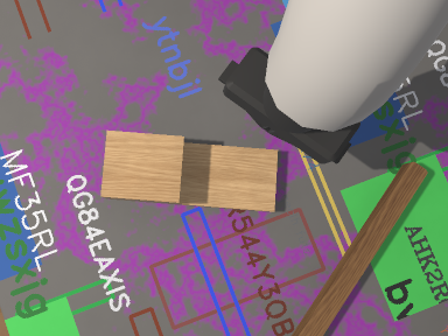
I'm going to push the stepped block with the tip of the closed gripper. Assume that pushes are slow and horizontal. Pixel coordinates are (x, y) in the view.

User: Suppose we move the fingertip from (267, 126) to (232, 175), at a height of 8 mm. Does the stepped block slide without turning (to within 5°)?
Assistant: No

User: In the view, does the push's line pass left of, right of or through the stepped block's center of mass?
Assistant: Right of it

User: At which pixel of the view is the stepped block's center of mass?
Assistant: (169, 171)

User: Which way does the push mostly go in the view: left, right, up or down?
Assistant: down
